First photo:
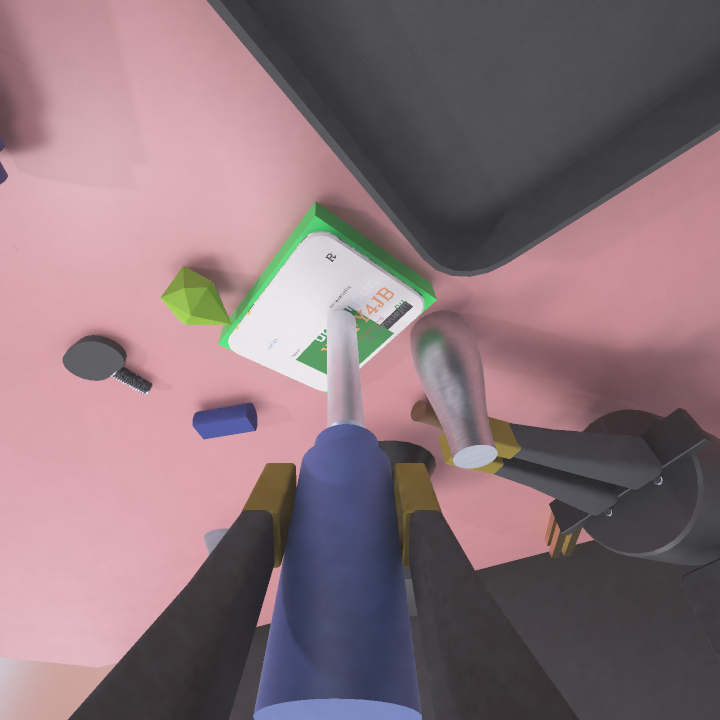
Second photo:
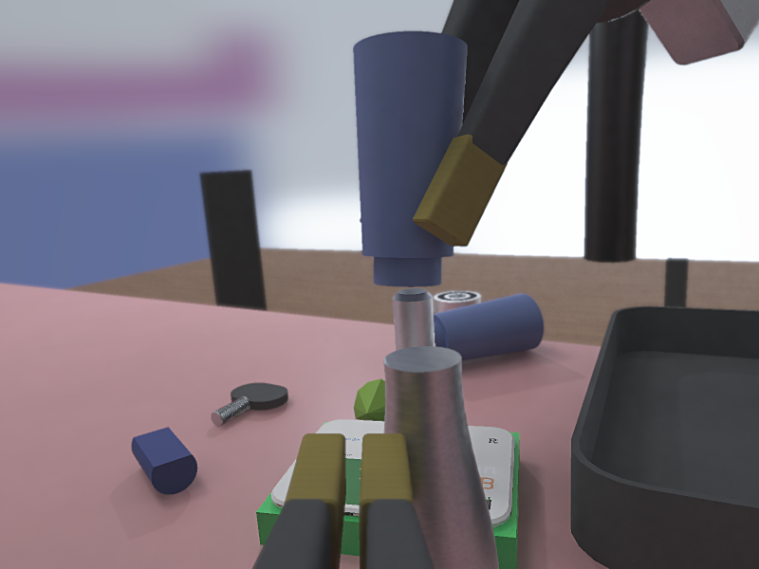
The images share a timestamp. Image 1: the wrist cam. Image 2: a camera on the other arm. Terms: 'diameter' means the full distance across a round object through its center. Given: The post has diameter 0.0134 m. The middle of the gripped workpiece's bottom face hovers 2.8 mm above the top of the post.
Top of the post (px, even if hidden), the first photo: (346, 435)
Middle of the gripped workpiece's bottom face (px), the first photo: (346, 444)
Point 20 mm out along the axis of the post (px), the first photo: (349, 487)
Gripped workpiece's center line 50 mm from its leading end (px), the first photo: (341, 597)
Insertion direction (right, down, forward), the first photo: [-0.06, -0.71, 0.70]
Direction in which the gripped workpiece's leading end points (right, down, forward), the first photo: [0.00, -0.64, 0.77]
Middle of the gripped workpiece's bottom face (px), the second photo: (407, 283)
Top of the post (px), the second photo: (412, 291)
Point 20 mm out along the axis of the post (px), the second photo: (408, 231)
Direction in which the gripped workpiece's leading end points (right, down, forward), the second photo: [0.00, 0.99, 0.11]
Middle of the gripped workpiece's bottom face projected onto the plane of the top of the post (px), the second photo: (407, 291)
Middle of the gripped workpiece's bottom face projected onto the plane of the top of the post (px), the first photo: (346, 438)

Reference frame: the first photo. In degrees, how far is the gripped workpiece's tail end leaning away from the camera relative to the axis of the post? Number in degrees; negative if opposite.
-6

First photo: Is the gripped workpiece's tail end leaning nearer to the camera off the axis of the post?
Yes

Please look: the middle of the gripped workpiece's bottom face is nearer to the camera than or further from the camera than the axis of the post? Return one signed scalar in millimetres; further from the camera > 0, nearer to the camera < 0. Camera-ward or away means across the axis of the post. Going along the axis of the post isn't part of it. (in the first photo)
1.6

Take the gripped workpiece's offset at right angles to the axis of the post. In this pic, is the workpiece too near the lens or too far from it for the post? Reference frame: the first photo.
Too far

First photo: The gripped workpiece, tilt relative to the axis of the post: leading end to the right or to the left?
Right

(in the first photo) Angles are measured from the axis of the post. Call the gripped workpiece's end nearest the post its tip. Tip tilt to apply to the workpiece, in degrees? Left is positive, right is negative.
+4°
